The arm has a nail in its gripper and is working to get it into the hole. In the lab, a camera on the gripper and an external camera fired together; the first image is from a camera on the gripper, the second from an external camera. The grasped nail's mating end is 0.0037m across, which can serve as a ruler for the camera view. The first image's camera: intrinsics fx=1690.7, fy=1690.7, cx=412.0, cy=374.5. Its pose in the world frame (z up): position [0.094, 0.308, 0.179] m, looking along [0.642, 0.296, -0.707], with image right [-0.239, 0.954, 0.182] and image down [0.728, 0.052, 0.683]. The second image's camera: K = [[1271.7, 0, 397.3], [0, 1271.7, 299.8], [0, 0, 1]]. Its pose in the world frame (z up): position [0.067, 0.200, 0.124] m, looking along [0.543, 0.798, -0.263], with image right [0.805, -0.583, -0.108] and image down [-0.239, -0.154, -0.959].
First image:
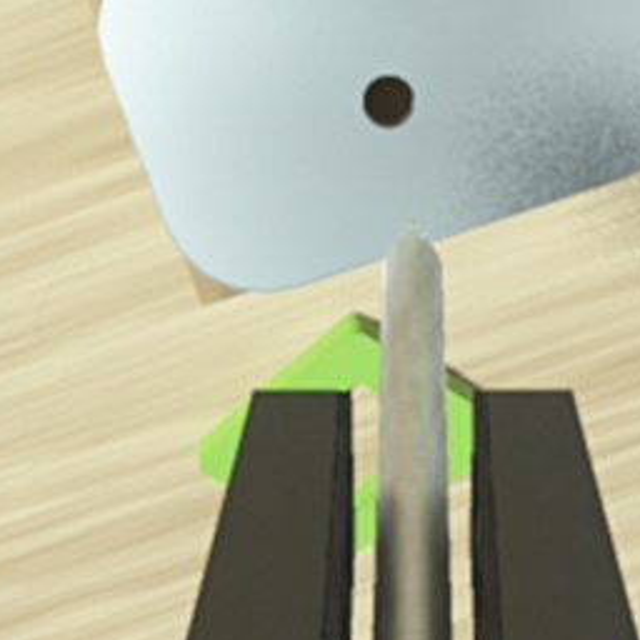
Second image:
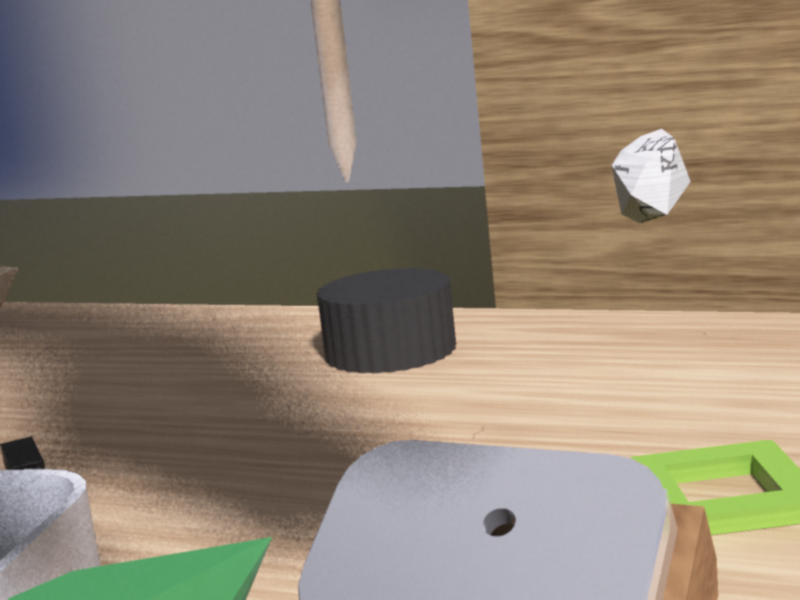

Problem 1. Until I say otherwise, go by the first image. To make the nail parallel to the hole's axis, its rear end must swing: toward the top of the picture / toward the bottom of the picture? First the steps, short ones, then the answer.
Tip at (412, 225)
30 mm back along its center line: (412, 513)
If it were straight, that would be at (433, 342)
The difference has a component of 179.6 px toward the bottom of the picture
At about 19.84 px/mm, that's 179.6 / 19.84 = 9.1 mm
Its rear end leans asin(9.1 / 30) = 18° that way, so its tip points toward the top of the picture
=> Up
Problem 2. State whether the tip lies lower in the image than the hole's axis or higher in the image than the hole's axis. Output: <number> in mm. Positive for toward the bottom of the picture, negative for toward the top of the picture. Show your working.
Tip at (412, 225), hole at (388, 101)
Gap along the axis ≈ 78.4 mm
Pushed straight in, it lands at (389, 92)
Its miss has a component of 8.7 px toward the top of the picture
Scale that way ≈ 9.26 px/mm
Offset = 8.7 / 9.26 = 0.9 mm
=> -0.9
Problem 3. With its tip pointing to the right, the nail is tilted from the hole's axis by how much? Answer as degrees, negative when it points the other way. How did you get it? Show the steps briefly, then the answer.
Tip at (412, 225)
30 mm back along its center line: (412, 513)
If it were straight, that would be at (433, 342)
The difference has a component of 19.4 px to the left
At about 20.77 px/mm, that's 19.4 / 20.77 = 0.9 mm
Its rear end leans asin(0.9 / 30) = 2° that way, so its tip points to the right
=> 2
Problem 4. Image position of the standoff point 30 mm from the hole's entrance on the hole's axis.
(395, 138)
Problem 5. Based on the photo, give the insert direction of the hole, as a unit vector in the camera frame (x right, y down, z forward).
[-0.03, -0.27, 0.96]
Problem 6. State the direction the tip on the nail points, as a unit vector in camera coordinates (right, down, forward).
[0.00, -0.55, 0.84]
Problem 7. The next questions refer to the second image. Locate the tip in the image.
(347, 181)
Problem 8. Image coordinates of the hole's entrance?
(499, 522)
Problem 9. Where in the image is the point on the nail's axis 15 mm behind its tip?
(334, 73)
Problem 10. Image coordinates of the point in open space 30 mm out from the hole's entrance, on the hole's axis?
(451, 411)
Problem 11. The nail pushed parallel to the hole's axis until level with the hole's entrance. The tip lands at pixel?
(496, 526)
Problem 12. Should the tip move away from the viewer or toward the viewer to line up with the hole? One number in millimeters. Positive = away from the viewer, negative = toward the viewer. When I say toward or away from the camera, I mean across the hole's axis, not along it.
0.5
